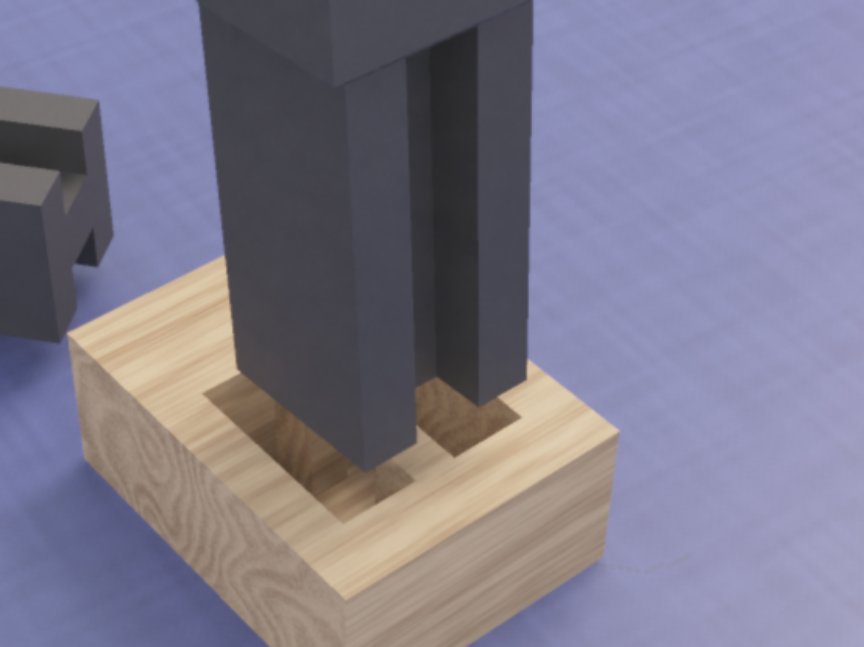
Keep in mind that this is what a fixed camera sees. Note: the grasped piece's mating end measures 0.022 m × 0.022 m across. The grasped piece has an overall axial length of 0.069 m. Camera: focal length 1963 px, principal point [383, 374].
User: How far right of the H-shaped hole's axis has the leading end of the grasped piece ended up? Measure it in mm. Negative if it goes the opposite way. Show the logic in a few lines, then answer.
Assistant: Leading end at [380, 374], H-shaped hole at [361, 405]
Gap along the axis ≈ 6.9 mm
Pushed straight in, it lands at [380, 420]
Its miss has a component of 19.0 px right
Scale that way ≈ 9.14 px/mm
Offset = 19.0 / 9.14 = 2.1 mm
Final answer: 2.1
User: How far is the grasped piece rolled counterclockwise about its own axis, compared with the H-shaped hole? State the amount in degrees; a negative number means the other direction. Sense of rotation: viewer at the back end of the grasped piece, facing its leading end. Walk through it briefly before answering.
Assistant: Across its leading end, its midline runs from [298, 419] to [458, 332]
Matched to the H-shaped hole, that would run from [298, 419] to [458, 332]
So it's rolled about 0°
Final answer: 0
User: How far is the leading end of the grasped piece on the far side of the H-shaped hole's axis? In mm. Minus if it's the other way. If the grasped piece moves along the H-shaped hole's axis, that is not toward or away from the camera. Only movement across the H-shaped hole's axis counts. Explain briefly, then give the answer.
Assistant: Leading end at [380, 374], H-shaped hole at [361, 405]
Gap along the axis ≈ 6.9 mm
Pushed straight in, it lands at [380, 420]
Its miss has a component of 15.3 px towards the camera
Scale that way ≈ 6.39 px/mm
Offset = 15.3 / 6.39 = 2.4 mm
Final answer: -2.4
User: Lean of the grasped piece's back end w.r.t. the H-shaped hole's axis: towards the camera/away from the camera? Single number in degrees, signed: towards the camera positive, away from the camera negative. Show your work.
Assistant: Leading end at [380, 374]
30 mm back along its center line: [370, 135]
If it were straight, that would be at [383, 147]
The difference has a component of 12.2 px away from the camera
At about 6.2 px/mm, that's 12.2 / 6.2 = 2.0 mm
Its back end leans asin(2.0 / 30) = 4° that way, so its leading end points towards the camera
Final answer: -4
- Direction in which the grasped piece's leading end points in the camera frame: [0.03, 0.77, 0.64]
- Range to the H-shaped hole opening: 21.6 cm
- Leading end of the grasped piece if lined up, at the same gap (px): [361, 359]
